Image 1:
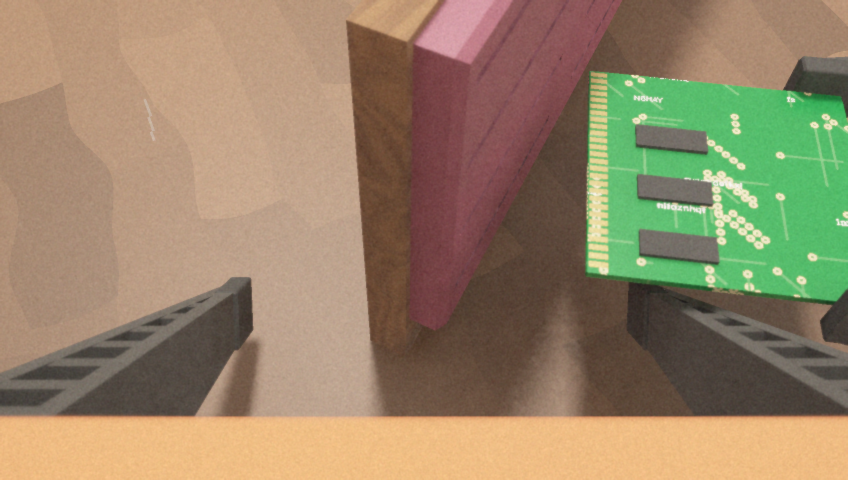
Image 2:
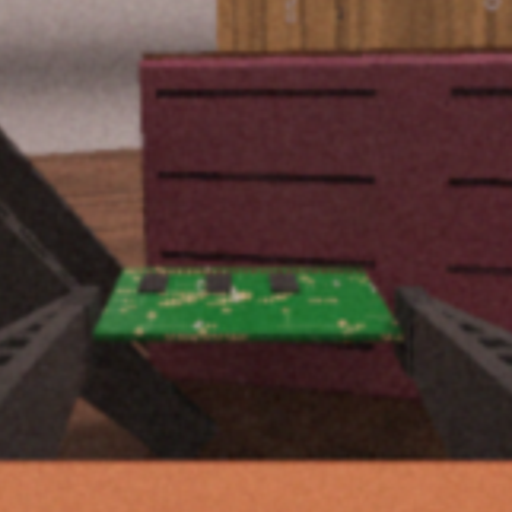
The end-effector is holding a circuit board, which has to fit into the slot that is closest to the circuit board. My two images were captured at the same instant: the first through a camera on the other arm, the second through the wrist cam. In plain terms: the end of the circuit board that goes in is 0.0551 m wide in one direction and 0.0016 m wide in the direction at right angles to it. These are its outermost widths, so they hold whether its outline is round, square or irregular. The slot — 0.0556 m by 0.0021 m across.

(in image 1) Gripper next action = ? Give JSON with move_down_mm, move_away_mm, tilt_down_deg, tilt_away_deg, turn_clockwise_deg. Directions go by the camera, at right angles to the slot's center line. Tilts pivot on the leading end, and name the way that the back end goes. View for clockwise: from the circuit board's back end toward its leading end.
{"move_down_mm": 0.1, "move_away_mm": 0.1, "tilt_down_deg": 14, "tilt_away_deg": -13, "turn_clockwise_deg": -1}
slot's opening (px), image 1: (515, 137)
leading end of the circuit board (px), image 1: (587, 164)
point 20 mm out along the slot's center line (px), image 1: (604, 171)
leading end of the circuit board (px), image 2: (243, 272)
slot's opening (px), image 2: (263, 259)
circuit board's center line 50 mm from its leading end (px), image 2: (247, 328)
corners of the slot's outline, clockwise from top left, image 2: (160, 250), (373, 260), (373, 269), (161, 258)
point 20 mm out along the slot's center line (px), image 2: (238, 276)
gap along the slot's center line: 16 mm
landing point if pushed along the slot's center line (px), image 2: (263, 259)
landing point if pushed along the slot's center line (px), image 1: (515, 137)
